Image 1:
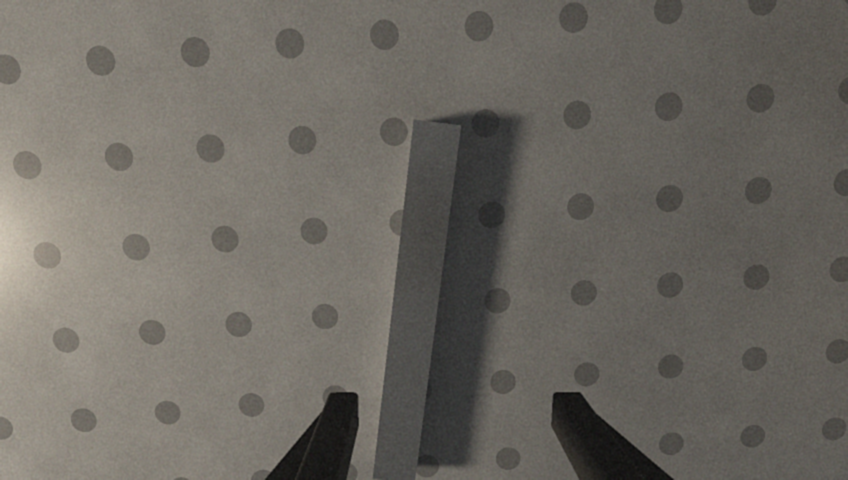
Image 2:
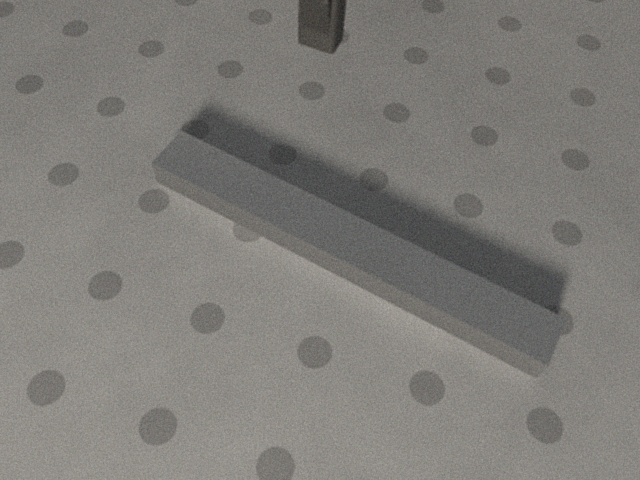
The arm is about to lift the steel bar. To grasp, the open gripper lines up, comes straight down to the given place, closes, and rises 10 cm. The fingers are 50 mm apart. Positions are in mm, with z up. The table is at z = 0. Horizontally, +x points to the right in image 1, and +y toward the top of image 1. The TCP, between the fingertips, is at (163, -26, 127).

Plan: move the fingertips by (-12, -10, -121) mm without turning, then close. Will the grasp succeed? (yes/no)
yes
